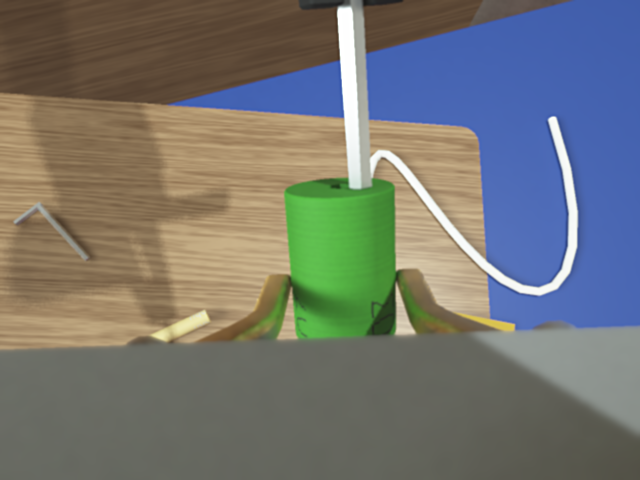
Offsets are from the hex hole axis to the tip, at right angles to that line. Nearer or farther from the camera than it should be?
nearer
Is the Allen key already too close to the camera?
Yes
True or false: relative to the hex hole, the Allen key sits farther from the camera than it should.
False
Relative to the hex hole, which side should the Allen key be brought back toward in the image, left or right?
Left
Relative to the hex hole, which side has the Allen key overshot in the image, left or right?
Right
